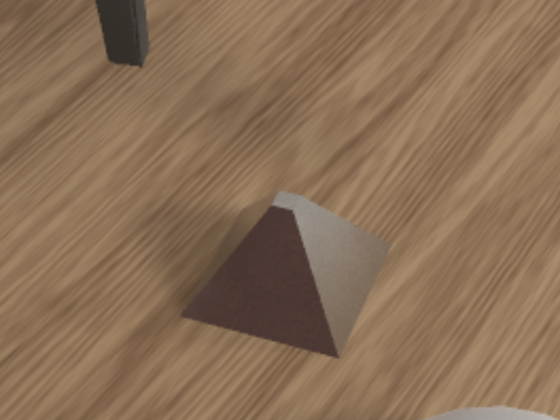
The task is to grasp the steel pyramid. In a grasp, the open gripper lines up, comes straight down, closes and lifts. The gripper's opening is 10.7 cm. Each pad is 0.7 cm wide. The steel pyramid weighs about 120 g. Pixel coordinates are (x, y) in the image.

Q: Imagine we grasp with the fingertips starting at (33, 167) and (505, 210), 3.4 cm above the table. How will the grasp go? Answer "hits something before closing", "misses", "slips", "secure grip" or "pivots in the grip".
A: misses
